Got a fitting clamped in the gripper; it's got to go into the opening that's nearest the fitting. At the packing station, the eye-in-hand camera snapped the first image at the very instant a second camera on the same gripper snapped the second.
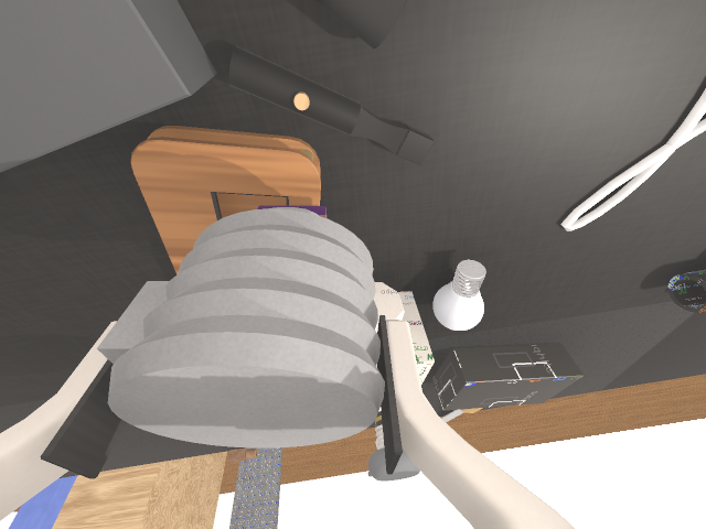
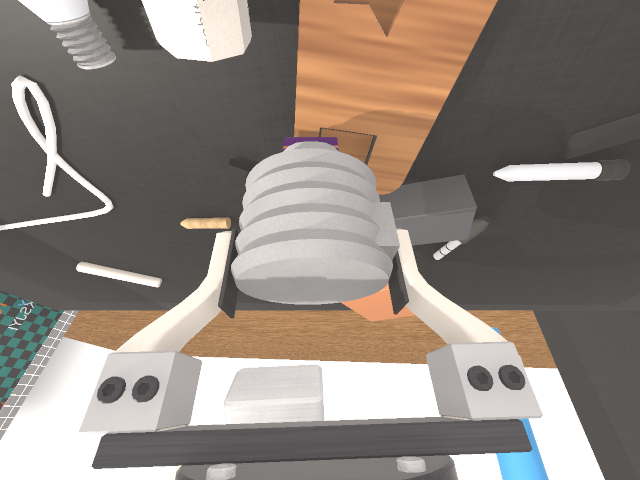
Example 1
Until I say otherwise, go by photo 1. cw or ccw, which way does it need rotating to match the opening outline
cw
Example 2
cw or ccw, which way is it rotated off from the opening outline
ccw
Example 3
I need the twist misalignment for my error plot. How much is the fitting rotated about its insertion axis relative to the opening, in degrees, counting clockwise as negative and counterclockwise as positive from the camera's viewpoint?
6°
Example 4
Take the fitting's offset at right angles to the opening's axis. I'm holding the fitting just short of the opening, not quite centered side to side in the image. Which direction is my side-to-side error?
Rightward.
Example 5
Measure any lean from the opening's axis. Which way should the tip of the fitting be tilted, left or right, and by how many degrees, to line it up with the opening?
Left, 5 degrees
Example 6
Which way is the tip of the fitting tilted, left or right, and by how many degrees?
Right, 5 degrees
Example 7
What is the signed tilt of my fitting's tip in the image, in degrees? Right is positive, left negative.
5°
